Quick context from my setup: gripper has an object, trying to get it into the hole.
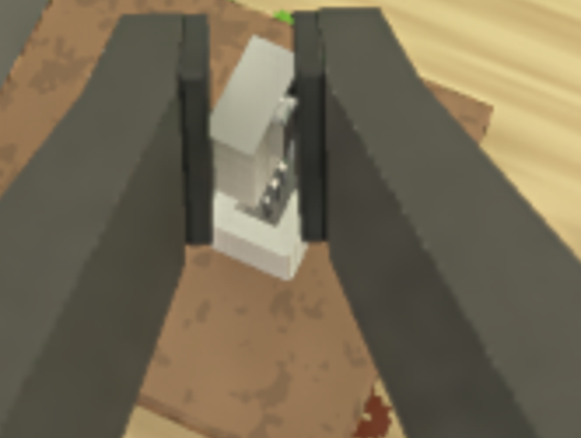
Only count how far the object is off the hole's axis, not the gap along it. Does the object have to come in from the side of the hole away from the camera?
No
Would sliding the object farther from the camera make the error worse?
No
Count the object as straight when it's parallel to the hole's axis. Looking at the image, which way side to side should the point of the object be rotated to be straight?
Right
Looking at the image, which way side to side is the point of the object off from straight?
Left
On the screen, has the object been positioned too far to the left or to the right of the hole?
It has been positioned too far to the left.
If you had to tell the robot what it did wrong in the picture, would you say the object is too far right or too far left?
I'd say it's too far left.
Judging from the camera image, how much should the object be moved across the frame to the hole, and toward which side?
2 mm toward the right
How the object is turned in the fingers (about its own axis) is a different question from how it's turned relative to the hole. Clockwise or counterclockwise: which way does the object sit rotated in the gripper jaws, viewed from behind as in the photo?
Clockwise
